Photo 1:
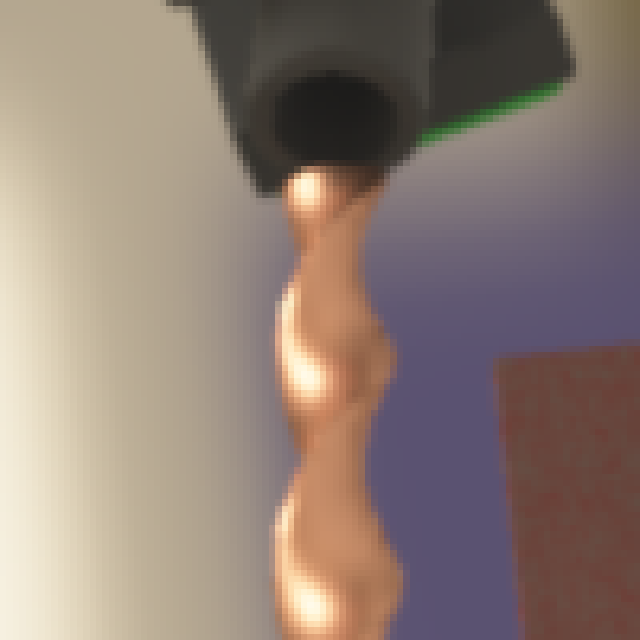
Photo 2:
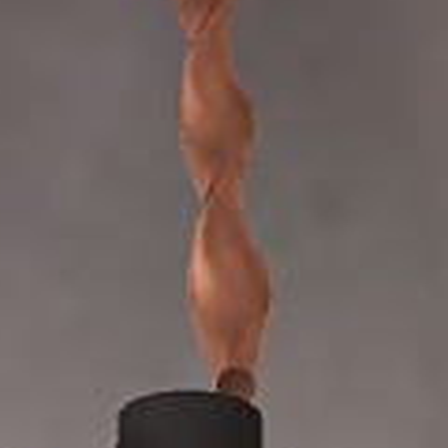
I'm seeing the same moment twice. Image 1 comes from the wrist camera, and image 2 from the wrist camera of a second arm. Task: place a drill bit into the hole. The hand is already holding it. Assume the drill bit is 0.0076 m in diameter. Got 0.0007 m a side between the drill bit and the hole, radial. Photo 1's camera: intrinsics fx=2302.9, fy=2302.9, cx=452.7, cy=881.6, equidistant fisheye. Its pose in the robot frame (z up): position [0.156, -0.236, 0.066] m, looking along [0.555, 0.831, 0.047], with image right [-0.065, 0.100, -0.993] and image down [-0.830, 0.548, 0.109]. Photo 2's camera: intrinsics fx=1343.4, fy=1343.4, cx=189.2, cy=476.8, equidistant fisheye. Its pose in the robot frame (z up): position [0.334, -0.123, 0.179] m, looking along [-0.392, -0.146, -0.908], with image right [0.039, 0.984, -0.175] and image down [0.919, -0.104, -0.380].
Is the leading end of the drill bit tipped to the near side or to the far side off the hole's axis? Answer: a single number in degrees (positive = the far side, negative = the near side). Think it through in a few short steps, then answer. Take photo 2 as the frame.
Leading end at (236, 386)
30 mm back along its center line: (215, 108)
If it were straight, that would be at (232, 92)
The difference has a component of 14.2 px to the far side
At about 5.58 px/mm, that's 14.2 / 5.58 = 2.5 mm
Its tail end leans asin(2.5 / 30) = 5° that way, so its leading end points to the near side
Final answer: -5

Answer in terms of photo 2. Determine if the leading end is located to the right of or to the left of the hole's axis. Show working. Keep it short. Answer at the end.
Leading end at (236, 386), hole at (189, 413)
Gap along the axis ≈ 2.1 mm
Pushed straight in, it lands at (236, 409)
Its miss has a component of 47.1 px right
Scale that way ≈ 11.64 px/mm
Offset = 47.1 / 11.64 = 4.0 mm
Final answer: Right

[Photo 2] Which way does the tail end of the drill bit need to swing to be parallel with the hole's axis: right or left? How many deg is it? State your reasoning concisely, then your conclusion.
Leading end at (236, 386)
30 mm back along its center line: (215, 108)
If it were straight, that would be at (232, 92)
The difference has a component of 16.2 px left
At about 10.44 px/mm, that's 16.2 / 10.44 = 1.6 mm
Its tail end leans asin(1.6 / 30) = 3° that way, so its leading end points right
Final answer: Right, 3 degrees

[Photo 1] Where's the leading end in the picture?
(336, 186)

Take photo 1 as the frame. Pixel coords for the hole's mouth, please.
(334, 121)

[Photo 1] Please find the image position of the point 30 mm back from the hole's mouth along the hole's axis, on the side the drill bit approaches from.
(302, 449)

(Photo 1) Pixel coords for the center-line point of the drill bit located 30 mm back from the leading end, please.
(337, 496)

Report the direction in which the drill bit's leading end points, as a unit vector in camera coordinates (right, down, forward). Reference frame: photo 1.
[-0.04, -0.83, 0.56]

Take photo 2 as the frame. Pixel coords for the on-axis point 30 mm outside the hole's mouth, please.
(189, 116)

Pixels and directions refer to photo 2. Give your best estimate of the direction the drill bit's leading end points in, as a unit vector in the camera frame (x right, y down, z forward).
[0.05, 0.93, -0.37]

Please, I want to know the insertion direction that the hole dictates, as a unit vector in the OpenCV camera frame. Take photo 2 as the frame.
[0.00, 0.96, -0.29]

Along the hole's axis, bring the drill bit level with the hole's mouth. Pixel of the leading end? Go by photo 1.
(338, 165)

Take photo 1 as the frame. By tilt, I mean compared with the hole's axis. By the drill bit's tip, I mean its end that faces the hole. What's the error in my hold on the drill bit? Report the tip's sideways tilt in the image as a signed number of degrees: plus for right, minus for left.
-4°

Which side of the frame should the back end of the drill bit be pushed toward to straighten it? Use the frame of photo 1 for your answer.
Left

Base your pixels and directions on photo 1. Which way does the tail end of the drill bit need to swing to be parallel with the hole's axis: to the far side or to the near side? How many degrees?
Far side, 5 degrees
